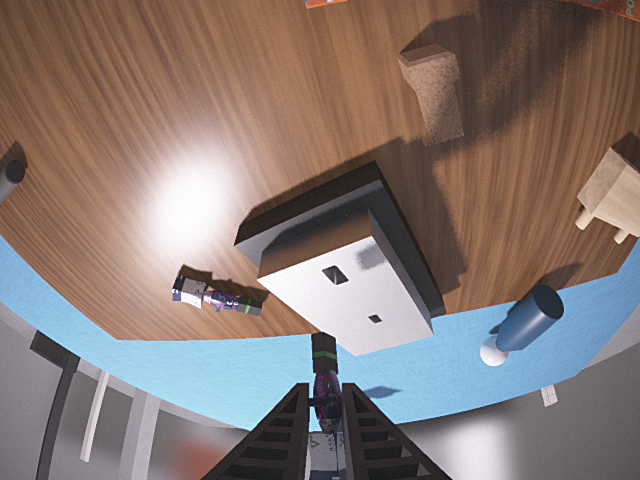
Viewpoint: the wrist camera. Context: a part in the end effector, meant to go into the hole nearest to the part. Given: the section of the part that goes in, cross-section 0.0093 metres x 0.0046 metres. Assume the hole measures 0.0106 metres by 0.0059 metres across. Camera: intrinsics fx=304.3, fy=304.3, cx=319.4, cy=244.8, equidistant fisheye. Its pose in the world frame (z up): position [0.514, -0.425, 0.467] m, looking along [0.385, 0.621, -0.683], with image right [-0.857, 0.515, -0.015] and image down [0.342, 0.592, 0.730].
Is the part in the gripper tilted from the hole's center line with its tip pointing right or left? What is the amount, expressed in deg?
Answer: Left, 4°

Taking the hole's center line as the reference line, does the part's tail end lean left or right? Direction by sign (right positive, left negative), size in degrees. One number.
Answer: 4

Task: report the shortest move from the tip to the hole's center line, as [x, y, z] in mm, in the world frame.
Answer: [-7.4, -4.9, 0.0]

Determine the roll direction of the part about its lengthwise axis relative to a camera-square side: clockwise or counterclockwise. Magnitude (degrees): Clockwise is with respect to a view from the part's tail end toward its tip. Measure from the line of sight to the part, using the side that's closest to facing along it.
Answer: Counterclockwise, 27°

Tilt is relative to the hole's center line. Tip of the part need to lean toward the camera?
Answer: No

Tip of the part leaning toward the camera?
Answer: Yes

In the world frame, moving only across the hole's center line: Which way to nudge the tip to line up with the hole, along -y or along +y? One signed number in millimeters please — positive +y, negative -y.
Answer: -5

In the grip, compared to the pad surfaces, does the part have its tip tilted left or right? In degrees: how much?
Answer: Left, 3°

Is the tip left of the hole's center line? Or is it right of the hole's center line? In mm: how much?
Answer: Left, 4 mm

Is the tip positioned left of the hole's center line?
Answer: Yes

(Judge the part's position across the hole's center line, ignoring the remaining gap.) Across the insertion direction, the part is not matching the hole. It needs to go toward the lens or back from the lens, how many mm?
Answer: Toward the lens, 8 mm.

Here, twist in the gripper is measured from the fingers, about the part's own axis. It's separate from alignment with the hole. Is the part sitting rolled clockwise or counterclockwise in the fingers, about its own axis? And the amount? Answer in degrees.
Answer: Counterclockwise, 28°

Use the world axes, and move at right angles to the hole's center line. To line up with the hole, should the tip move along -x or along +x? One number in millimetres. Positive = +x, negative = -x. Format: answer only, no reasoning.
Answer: -7

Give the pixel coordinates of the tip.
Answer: (323, 335)

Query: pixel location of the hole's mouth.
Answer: (335, 275)

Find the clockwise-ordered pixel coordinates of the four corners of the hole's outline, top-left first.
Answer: (320, 270), (335, 264), (349, 280), (335, 285)

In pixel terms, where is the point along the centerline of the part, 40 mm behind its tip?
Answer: (331, 456)

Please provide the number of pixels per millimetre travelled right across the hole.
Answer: 2.9

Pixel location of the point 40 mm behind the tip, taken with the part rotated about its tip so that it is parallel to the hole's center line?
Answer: (322, 457)
